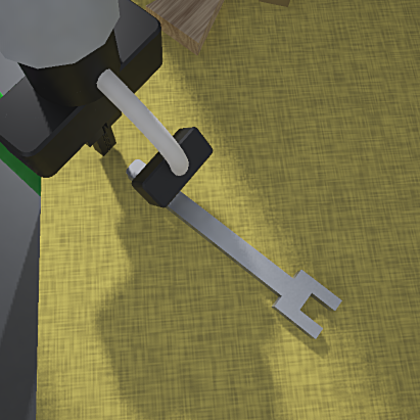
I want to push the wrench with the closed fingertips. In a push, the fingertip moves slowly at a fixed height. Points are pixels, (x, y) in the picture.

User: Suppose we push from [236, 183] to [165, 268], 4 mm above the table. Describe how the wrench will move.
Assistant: It slides, and turns counterclockwise by about 35° (seen from above).
